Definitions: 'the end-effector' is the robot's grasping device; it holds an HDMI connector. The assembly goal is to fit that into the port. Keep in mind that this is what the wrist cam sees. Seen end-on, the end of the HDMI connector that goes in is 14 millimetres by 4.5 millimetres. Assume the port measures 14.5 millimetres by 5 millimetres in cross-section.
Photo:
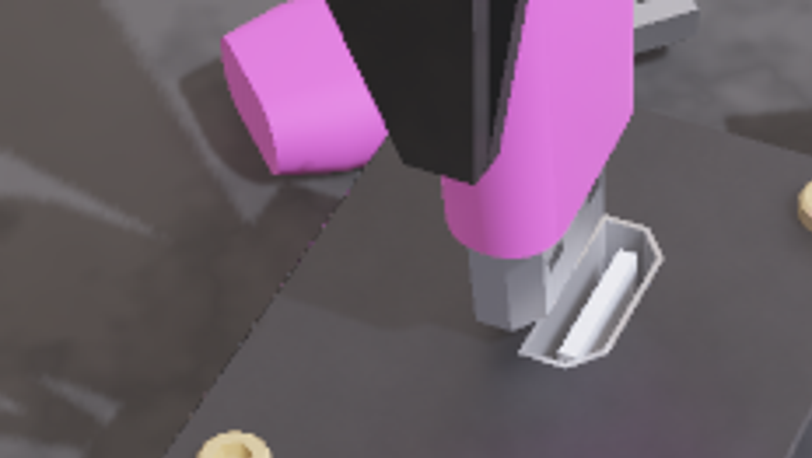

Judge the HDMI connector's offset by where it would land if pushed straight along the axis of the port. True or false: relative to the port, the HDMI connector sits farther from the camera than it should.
True
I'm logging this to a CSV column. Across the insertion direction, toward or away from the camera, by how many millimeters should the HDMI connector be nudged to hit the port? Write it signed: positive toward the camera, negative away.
1
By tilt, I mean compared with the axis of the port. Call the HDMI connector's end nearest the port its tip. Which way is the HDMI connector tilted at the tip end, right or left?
Right
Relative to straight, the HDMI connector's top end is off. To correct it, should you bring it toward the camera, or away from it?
away
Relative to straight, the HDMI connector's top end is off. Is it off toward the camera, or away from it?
toward
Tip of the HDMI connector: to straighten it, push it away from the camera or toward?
Toward
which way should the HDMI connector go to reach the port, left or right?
right
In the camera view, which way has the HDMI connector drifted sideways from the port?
To the left
